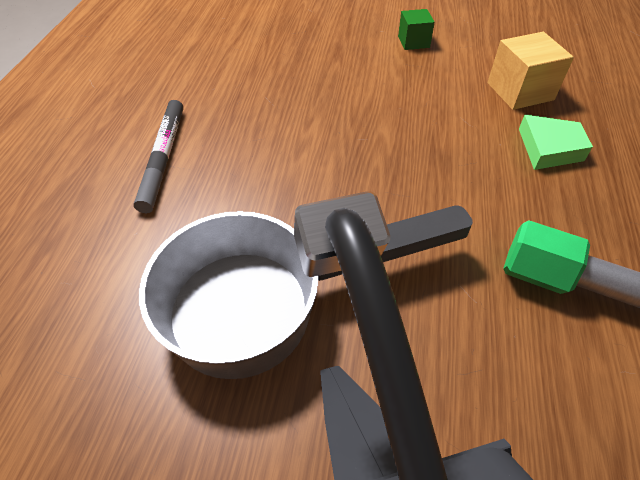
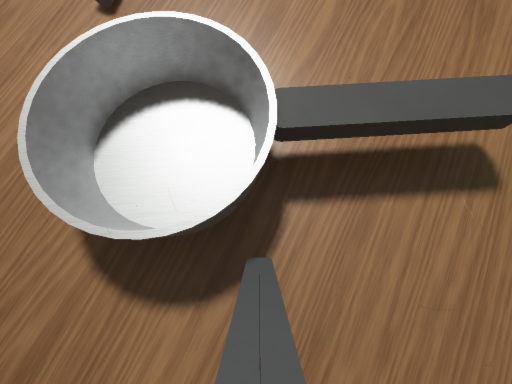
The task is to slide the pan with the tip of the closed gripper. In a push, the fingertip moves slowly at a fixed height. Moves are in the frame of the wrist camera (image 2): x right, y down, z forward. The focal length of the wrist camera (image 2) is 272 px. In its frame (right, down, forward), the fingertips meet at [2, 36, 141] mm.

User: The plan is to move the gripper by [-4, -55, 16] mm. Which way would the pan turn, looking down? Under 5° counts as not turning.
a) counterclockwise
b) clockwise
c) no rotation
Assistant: a
